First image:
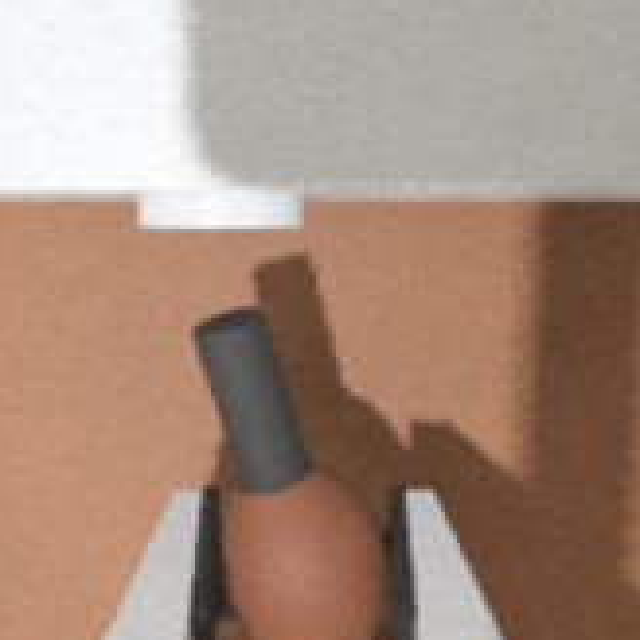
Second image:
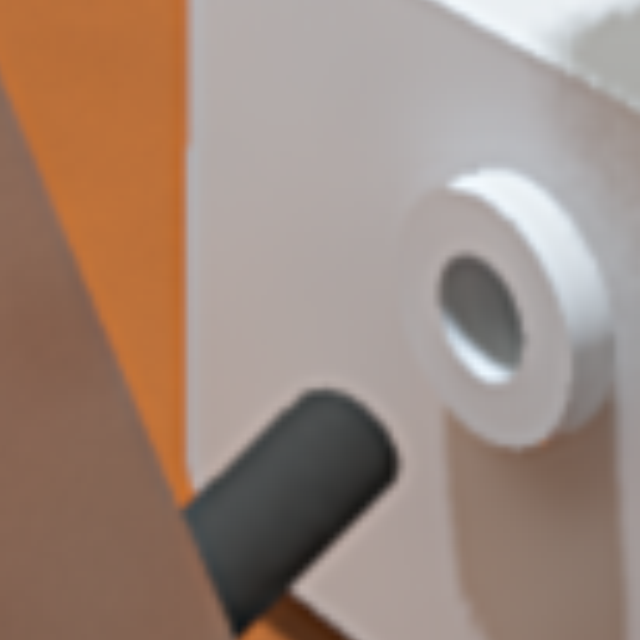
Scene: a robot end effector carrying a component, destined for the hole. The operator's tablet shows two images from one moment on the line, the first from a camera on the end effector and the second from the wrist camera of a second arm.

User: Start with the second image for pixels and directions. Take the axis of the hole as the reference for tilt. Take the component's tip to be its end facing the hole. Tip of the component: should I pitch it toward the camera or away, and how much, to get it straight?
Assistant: Toward, 5°

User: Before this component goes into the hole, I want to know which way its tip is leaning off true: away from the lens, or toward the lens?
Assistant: Away from the lens

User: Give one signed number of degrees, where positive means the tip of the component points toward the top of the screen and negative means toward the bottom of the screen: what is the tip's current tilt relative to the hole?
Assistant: 20

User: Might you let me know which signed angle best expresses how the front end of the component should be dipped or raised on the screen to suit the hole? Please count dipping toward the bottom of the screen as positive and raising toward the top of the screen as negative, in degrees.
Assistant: +20°

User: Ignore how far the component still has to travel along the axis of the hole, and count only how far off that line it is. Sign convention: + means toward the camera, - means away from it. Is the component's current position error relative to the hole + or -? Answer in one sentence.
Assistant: The error is -.

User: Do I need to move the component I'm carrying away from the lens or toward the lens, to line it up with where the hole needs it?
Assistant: I need to move it toward the lens.

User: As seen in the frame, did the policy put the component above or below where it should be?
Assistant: Below

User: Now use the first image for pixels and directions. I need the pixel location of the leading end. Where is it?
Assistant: (226, 320)

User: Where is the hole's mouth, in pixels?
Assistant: (222, 226)

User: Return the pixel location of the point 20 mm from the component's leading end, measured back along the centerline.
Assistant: (279, 484)

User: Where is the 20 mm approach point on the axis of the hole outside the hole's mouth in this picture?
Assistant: (223, 418)

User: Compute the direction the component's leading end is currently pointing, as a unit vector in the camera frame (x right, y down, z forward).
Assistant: [-0.28, -0.91, -0.31]

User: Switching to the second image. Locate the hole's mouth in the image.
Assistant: (480, 317)

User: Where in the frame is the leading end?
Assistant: (349, 438)

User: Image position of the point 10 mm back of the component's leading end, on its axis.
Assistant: (252, 533)

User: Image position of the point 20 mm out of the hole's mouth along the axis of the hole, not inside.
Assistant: (218, 412)

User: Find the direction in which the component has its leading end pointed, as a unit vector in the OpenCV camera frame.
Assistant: [0.70, -0.55, 0.46]

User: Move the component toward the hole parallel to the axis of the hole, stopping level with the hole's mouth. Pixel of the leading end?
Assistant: (477, 390)

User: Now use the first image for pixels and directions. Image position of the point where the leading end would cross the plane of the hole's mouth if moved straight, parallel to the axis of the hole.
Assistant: (225, 226)

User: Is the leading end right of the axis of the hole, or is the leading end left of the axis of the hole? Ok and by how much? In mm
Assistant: Right, 0.4 mm
